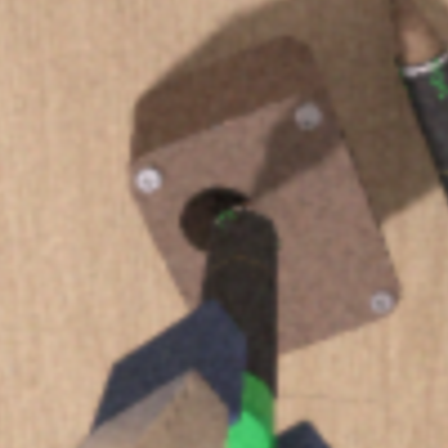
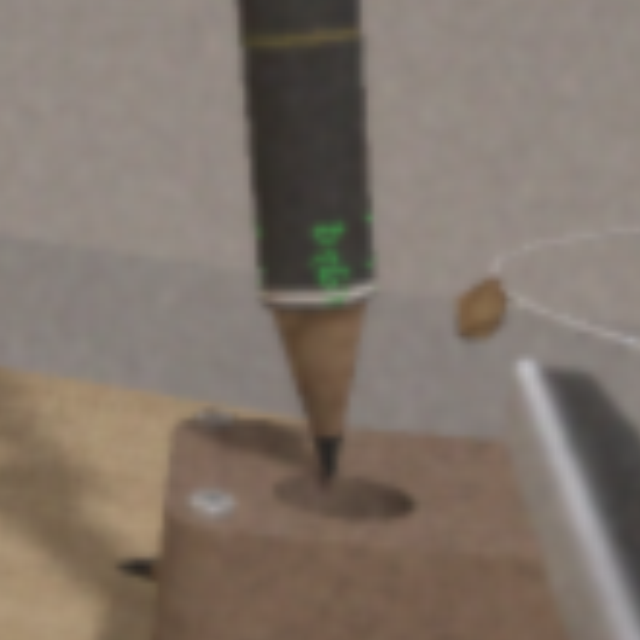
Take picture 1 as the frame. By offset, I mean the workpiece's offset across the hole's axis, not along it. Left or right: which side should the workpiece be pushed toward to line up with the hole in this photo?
left

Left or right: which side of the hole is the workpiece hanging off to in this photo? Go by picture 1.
right

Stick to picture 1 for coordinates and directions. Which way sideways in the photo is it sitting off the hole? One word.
right

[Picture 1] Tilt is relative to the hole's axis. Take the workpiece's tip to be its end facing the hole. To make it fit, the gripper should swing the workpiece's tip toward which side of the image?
Left

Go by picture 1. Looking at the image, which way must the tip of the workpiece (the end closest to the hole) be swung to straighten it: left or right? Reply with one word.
left

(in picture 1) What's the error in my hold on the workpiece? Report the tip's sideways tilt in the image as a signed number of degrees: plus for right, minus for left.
4.1°

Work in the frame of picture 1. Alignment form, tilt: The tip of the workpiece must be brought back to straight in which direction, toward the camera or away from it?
The tip must be brought back 9.2° toward the camera.

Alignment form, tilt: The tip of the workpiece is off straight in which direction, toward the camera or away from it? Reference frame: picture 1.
The tip is off straight by 9.2° away from the camera.

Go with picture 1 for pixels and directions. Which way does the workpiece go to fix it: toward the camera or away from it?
Away from the camera, 3.4 mm.

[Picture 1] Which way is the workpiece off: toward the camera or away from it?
Toward the camera, 3.4 mm.

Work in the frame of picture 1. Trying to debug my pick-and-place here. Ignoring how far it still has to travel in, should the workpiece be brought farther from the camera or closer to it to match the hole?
Farther
